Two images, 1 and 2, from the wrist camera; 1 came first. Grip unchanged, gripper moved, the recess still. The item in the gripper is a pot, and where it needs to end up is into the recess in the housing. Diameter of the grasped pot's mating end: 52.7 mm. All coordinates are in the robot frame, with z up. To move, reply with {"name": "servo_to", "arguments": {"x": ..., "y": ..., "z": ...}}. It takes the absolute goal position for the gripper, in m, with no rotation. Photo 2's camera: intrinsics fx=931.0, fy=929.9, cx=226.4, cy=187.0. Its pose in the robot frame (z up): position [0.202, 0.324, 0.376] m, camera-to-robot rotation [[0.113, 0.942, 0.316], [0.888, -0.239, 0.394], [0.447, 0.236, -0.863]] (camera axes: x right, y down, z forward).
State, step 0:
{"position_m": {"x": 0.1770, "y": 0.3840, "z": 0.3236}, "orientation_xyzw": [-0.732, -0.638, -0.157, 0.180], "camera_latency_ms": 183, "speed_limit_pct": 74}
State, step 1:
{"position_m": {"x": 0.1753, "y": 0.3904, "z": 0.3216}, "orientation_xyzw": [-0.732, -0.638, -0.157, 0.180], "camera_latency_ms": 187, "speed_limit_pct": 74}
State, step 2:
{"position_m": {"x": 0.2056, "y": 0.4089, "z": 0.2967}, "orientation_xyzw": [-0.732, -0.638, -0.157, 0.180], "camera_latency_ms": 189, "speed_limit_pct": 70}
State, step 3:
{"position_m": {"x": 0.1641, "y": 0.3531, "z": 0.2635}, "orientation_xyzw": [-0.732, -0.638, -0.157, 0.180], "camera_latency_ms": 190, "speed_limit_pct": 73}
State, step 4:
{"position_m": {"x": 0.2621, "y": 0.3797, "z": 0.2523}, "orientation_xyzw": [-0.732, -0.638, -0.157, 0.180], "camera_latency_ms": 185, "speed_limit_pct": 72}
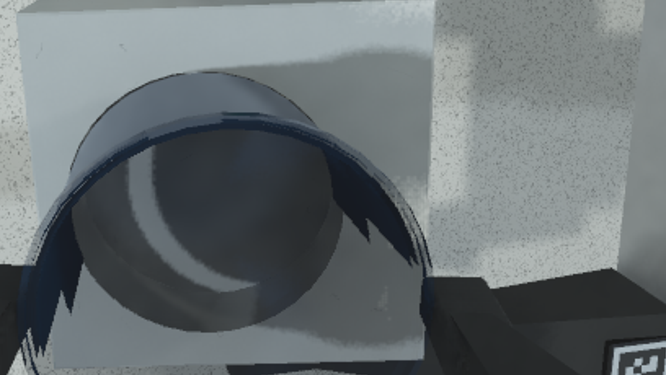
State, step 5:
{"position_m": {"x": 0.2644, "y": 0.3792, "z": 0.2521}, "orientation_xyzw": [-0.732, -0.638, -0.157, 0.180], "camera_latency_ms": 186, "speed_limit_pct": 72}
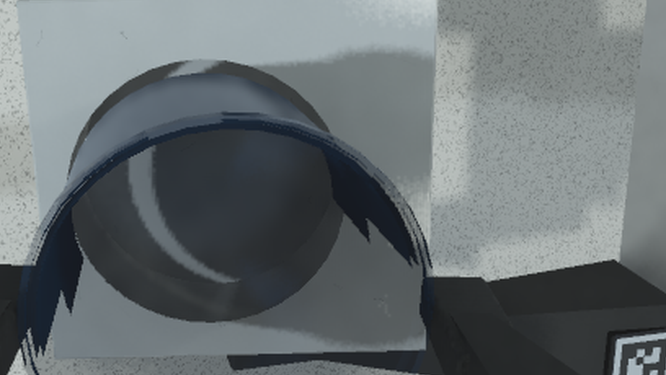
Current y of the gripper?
0.3792
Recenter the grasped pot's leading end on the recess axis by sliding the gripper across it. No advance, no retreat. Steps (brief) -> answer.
Now at {"x": 0.2644, "y": 0.3792, "z": 0.2521}
Move by {"x": -0.0004, "y": 0.0004, "z": 0.0002}
x: 0.2644 - 0.0004 = 0.2640
y: 0.3792 + 0.0004 = 0.3796
z: 0.2521 + 0.0002 = 0.2523
=> {"name": "servo_to", "arguments": {"x": 0.2640, "y": 0.3796, "z": 0.2523}}
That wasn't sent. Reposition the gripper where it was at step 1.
{"name": "servo_to", "arguments": {"x": 0.1753, "y": 0.3904, "z": 0.3216}}
